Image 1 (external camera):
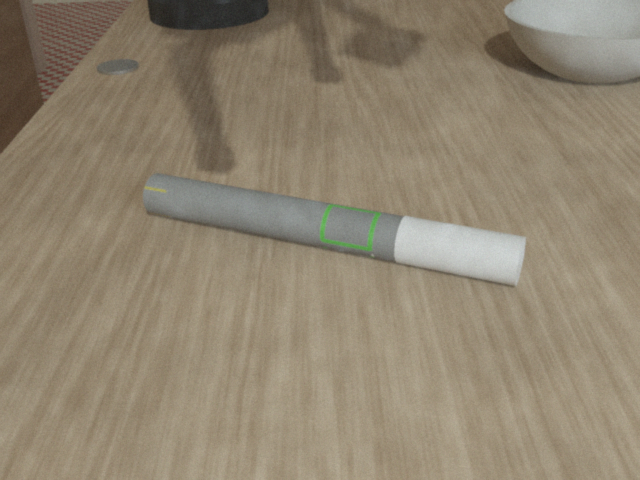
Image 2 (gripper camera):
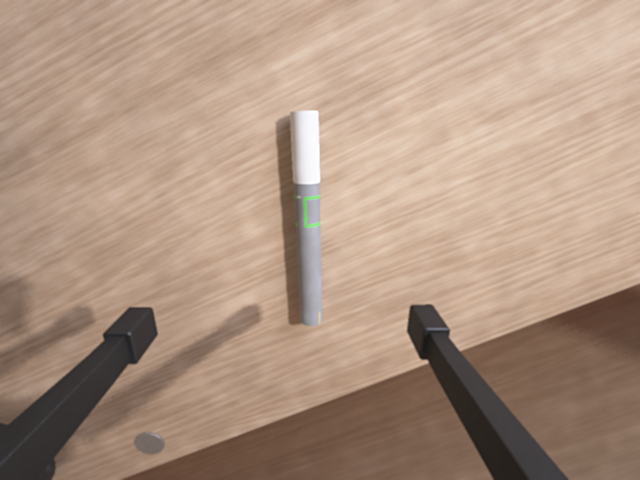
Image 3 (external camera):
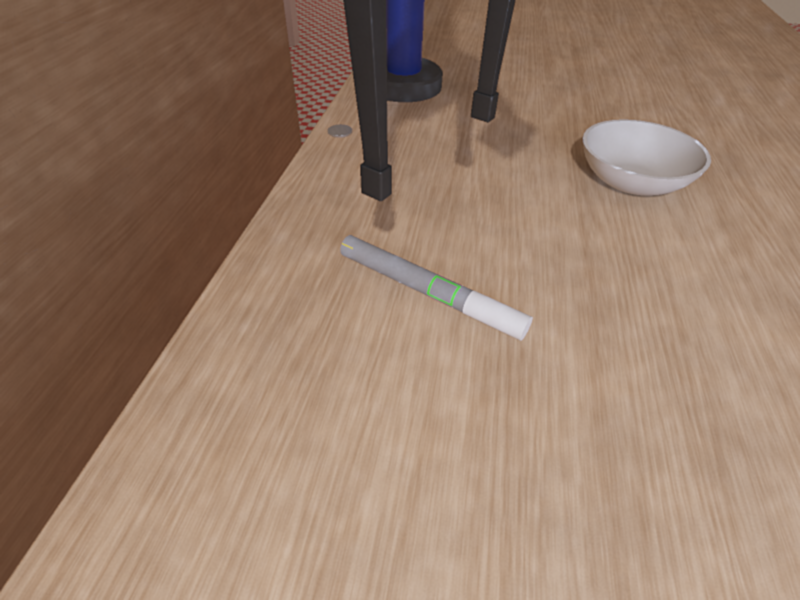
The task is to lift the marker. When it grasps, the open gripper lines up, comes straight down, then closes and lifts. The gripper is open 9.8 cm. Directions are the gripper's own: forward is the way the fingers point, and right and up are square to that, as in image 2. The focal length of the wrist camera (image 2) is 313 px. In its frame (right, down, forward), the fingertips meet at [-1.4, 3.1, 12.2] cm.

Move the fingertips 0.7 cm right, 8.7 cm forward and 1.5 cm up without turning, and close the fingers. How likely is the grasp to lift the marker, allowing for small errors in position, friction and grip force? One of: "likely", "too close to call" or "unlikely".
too close to call

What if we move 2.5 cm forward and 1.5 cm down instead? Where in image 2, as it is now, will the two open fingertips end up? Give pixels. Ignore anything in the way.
[185, 316] and [389, 314]

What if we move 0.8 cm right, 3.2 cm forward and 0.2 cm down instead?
[203, 285] and [403, 283]

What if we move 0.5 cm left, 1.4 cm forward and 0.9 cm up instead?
[155, 282] and [388, 280]

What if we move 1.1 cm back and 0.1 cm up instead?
[141, 338] and [417, 334]
